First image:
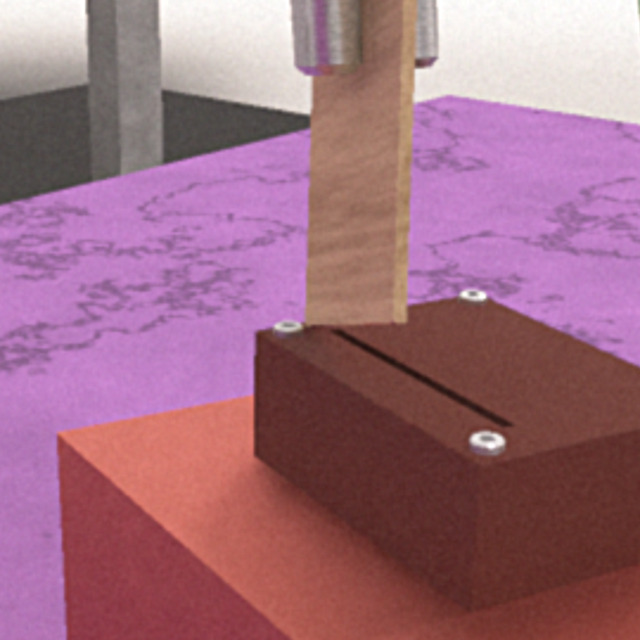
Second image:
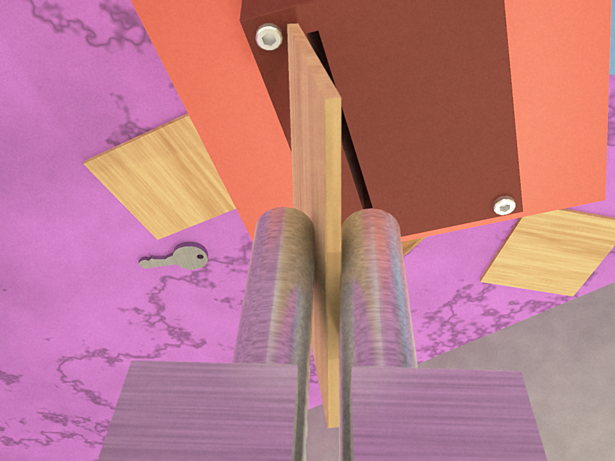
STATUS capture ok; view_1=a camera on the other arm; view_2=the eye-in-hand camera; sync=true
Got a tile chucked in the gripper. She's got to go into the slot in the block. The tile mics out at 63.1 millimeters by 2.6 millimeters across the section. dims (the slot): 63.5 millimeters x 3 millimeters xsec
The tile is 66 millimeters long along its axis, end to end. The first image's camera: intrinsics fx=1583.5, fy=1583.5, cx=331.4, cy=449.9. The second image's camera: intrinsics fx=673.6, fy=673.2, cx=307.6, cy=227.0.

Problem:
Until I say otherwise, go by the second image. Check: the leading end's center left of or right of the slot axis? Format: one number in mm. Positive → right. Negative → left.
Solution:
-13
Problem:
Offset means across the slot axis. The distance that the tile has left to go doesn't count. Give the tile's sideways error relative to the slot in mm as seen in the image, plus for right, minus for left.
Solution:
-13 mm
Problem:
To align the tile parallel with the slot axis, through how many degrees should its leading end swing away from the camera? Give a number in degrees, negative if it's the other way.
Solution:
-18.7
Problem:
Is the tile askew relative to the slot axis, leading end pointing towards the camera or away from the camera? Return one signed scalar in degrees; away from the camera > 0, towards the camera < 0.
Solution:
18.7
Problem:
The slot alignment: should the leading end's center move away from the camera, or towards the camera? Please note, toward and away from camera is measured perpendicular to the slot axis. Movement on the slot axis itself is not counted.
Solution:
Away
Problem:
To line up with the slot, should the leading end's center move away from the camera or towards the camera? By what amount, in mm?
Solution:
4 mm away
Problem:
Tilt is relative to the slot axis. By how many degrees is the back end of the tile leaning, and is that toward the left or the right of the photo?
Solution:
6.4°, toward the right.
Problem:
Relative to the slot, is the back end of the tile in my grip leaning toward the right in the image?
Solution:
Yes
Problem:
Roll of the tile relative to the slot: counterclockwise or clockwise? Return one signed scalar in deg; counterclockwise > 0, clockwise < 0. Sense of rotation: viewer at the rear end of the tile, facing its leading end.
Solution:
-16.2
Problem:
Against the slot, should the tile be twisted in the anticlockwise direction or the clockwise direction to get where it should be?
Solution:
anticlockwise
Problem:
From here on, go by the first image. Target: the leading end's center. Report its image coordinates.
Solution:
[350, 325]
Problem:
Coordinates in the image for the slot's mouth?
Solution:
[414, 374]
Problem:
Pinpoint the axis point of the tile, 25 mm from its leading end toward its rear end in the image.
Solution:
[354, 199]
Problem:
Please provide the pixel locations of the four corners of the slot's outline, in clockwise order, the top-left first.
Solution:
[327, 330], [339, 328], [515, 425], [503, 427]
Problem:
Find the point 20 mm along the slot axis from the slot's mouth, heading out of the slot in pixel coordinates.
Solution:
[419, 279]
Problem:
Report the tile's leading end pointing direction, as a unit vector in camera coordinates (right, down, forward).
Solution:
[-0.03, 1.00, 0.06]
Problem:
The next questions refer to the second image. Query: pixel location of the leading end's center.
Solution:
[296, 150]
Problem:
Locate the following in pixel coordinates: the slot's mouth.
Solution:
[344, 134]
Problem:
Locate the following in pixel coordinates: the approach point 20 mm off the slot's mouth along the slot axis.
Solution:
[348, 183]
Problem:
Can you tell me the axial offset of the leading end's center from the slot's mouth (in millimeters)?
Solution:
10
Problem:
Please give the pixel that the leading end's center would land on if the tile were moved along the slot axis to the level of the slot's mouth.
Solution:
[296, 126]
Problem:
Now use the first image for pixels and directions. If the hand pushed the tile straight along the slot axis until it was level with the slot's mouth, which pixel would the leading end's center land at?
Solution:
[349, 373]
